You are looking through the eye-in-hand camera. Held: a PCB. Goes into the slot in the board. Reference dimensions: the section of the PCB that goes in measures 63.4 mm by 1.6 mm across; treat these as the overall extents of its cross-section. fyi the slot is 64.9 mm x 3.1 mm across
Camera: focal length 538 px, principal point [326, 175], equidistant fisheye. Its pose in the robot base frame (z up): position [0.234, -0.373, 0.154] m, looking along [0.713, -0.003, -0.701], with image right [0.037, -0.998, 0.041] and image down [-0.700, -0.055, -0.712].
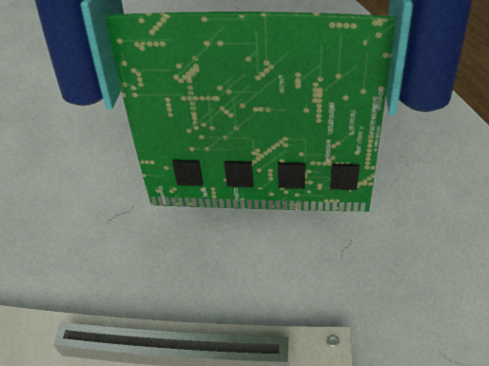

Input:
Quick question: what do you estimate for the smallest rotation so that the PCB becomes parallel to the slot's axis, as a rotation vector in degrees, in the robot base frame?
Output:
[0, 0, 0]
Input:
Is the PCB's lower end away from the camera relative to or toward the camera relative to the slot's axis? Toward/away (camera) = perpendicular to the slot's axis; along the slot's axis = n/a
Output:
Away
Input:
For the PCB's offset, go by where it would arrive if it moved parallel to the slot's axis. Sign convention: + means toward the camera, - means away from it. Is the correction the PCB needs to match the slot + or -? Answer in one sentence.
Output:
The correction is +.
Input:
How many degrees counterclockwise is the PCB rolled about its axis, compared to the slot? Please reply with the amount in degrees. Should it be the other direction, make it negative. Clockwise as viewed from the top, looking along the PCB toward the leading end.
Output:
-0.4
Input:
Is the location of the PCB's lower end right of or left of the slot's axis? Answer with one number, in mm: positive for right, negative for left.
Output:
34.3
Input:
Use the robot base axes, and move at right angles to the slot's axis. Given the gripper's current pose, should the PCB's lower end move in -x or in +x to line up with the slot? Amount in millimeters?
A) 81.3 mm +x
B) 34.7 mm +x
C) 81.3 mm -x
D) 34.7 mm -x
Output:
D
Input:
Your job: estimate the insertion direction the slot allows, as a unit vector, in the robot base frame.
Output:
[0.00, 0.00, -1.00]
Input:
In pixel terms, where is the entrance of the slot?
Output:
[166, 343]
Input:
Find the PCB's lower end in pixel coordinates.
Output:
[258, 207]
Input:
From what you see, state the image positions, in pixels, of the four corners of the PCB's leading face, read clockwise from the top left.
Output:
[155, 202], [365, 208], [365, 212], [154, 206]
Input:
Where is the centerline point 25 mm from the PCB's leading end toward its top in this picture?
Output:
[253, 141]
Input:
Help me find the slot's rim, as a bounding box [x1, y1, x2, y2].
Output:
[62, 329, 279, 353]
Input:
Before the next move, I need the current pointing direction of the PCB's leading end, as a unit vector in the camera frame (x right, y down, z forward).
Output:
[-0.04, 0.71, 0.70]
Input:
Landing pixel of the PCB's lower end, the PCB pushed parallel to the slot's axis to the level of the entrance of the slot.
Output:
[261, 254]
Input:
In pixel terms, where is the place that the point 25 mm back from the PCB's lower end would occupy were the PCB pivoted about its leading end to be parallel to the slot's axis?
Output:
[253, 141]
